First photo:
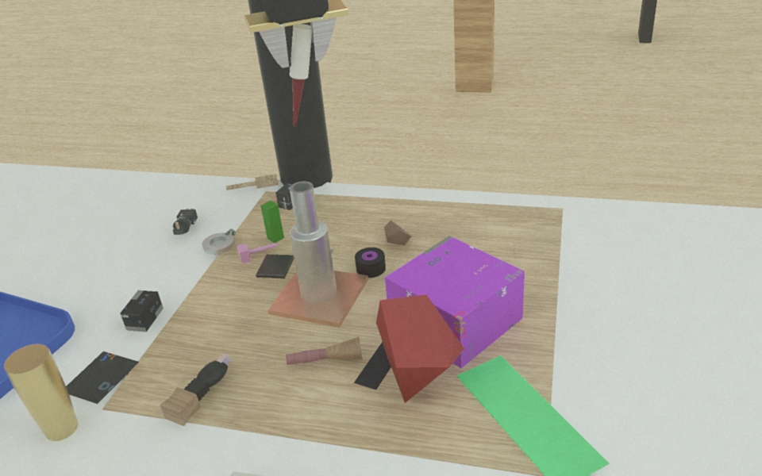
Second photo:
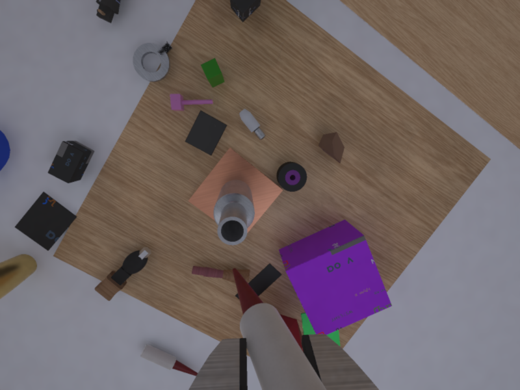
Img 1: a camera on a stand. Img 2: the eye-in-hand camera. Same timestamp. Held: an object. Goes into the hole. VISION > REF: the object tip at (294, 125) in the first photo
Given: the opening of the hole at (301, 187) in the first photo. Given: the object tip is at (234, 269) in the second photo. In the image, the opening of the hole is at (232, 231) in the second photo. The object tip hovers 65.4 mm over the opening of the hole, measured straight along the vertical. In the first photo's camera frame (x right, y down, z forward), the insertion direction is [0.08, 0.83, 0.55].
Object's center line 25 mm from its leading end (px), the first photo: (296, 100)
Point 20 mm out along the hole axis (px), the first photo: (298, 169)
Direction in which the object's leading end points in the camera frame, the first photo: [-0.14, 0.87, 0.48]
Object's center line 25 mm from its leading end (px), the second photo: (245, 292)
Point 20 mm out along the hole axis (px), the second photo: (231, 240)
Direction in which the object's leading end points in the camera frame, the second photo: [-0.30, -0.19, 0.94]
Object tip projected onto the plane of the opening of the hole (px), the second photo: (236, 231)
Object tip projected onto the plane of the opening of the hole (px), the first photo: (304, 186)
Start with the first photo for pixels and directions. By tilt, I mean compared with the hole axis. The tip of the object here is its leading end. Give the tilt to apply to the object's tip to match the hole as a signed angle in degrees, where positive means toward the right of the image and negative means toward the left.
+13°
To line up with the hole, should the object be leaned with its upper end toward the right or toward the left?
Its upper end should be leaned toward the left.
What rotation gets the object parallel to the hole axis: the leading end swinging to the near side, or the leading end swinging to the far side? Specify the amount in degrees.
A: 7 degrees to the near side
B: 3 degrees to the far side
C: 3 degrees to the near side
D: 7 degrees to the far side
B
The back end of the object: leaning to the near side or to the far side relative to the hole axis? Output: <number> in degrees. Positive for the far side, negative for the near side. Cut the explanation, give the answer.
3
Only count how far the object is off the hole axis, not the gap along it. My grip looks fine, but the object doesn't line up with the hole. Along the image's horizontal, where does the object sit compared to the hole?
To the right of it.
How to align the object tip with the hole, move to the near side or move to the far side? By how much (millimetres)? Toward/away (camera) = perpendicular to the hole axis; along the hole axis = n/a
0 mm
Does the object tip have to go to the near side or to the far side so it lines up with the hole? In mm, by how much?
0 mm
